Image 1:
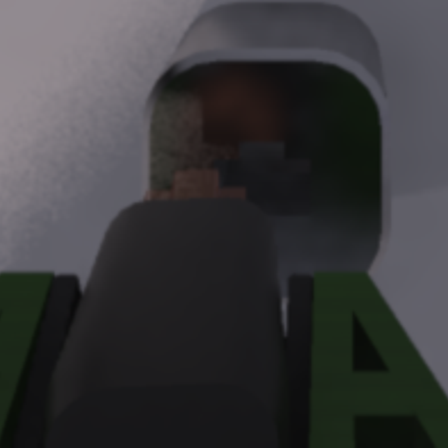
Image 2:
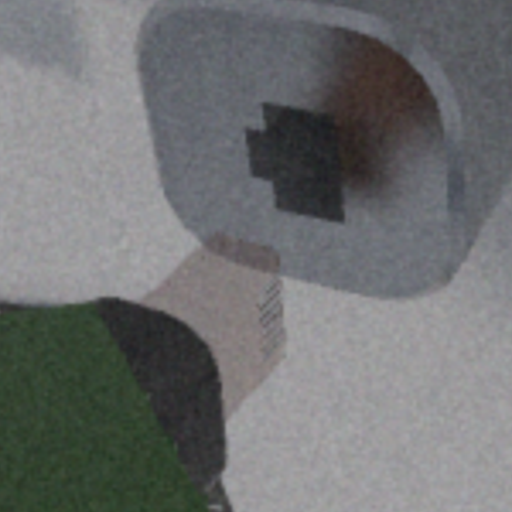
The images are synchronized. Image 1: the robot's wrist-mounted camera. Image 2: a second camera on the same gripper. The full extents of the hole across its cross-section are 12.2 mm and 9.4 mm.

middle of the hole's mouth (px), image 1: (262, 187)
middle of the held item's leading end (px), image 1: (196, 217)
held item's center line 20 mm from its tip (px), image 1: (187, 284)
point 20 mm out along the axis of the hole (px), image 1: (249, 257)
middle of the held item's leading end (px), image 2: (252, 293)
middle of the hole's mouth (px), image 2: (304, 163)
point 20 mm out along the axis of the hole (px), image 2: (201, 297)
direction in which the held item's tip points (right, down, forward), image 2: [0.61, -0.57, 0.55]
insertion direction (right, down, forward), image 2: [0.54, -0.65, 0.53]
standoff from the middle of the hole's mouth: 11 mm
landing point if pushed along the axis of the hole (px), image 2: (304, 222)
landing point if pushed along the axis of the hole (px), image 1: (207, 182)
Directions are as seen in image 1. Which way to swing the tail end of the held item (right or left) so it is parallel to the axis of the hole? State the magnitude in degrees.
4° left
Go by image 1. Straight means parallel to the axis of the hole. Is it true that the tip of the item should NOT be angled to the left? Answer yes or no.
yes
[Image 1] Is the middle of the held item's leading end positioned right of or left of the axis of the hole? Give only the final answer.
left
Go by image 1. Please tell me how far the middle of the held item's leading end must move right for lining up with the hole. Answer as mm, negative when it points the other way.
7
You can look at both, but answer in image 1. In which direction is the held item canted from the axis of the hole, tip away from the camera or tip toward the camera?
away
